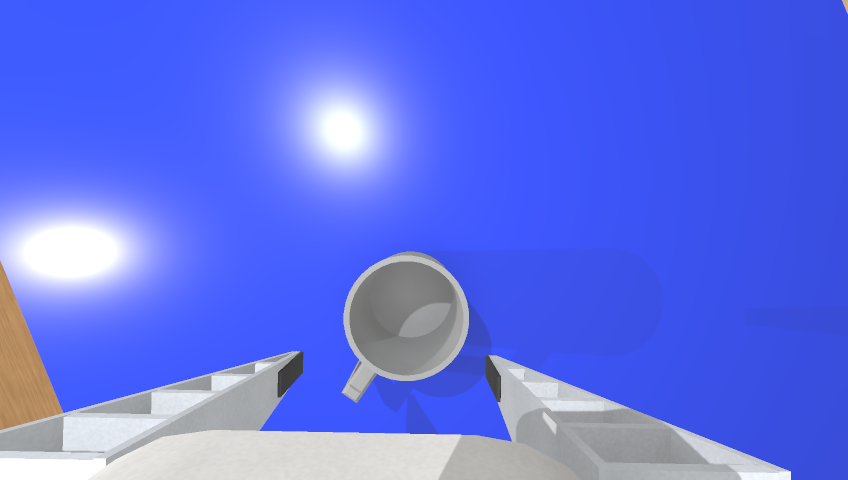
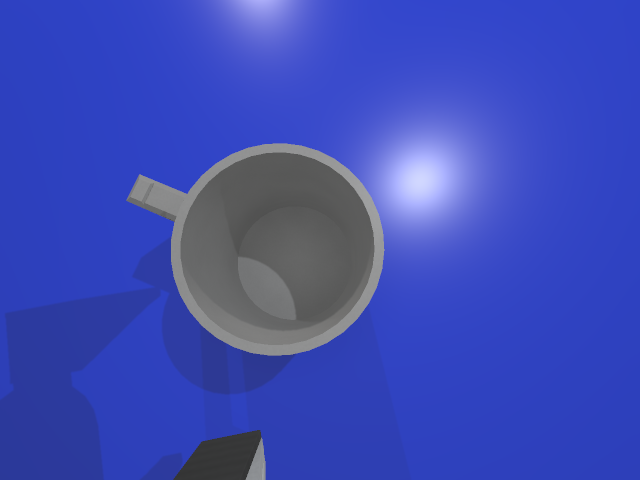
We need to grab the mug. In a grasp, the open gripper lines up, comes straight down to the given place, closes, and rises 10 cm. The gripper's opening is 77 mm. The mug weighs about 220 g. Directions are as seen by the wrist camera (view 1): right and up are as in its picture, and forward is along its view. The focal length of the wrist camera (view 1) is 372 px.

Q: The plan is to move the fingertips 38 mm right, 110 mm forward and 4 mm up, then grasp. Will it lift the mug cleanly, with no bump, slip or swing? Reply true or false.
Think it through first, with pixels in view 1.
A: Open fingertips: (406, 306) and (513, 308)
Their height above the table: 53 mm
Way in: clear.
The fingers overlap it by 41 mm from their tips.
Width at the pads: 3 mm
Once gripped, the pads press on it head-on.
Weight: about 220 g
Center of mass: (404, 310), 40 mm horizontally from the middle of where it's gripped
The pads can hold that.
Answer: true
